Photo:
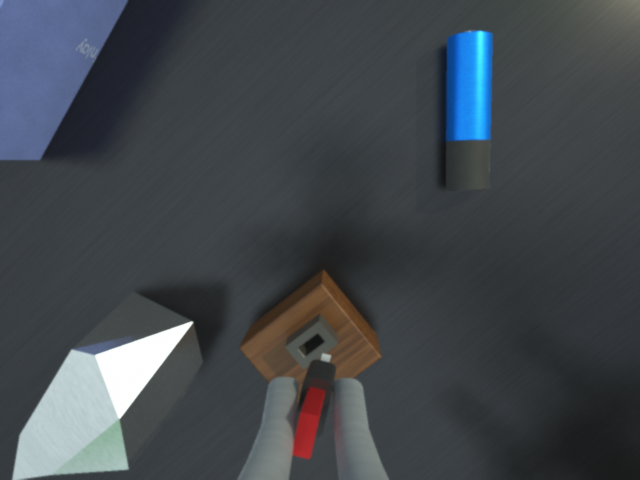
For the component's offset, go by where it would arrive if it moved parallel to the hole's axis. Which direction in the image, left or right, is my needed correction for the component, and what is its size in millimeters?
Left, 4 mm

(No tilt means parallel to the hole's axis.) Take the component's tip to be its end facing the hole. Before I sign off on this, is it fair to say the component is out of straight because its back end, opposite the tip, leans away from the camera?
No

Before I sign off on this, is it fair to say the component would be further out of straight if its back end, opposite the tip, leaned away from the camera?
No

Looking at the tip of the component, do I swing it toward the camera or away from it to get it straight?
Toward

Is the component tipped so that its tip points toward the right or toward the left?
Its tip points toward the right.

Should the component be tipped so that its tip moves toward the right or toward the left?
Its tip should move toward the left.

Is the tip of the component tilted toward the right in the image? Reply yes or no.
yes

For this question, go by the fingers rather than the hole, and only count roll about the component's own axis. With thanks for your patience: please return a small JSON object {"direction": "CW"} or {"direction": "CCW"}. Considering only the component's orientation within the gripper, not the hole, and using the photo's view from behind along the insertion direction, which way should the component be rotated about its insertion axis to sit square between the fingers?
{"direction": "CCW"}

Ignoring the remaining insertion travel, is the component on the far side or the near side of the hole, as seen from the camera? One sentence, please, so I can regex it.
It is on the far side.

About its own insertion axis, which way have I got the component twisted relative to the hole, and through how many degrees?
Counterclockwise, through 39 degrees.

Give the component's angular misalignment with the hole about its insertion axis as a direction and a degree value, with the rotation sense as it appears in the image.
anticlockwise 39 deg

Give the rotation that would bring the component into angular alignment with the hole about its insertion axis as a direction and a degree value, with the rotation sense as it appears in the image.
clockwise 39 deg
